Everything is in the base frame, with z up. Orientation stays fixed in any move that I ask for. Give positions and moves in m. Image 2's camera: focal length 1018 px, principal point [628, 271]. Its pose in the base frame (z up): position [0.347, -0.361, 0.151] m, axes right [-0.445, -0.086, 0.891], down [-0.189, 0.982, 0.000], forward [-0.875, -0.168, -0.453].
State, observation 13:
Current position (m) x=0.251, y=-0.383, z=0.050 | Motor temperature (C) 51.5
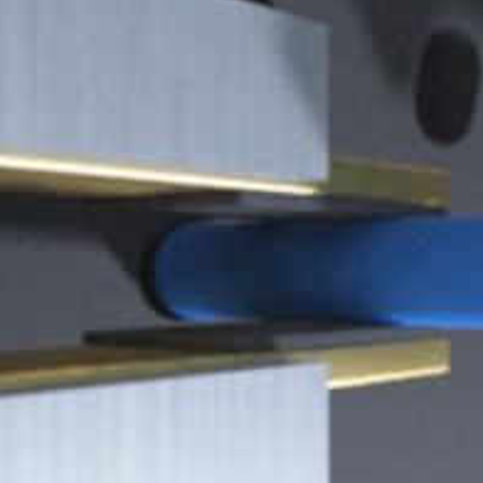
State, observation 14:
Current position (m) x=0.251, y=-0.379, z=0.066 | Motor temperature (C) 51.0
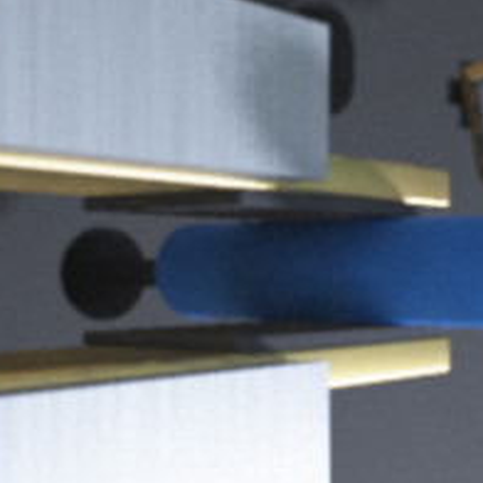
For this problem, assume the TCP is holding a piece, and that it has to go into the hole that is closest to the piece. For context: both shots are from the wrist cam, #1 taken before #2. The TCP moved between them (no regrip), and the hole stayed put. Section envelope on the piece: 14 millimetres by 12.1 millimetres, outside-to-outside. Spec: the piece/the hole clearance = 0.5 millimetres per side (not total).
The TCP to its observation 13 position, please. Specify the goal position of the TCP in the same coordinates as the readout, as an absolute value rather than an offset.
x=0.251, y=-0.383, z=0.050

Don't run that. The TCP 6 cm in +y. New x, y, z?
x=0.251, y=-0.319, z=0.066

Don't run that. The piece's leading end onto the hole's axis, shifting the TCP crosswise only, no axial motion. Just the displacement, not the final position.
x=0.000, y=0.000, z=0.000
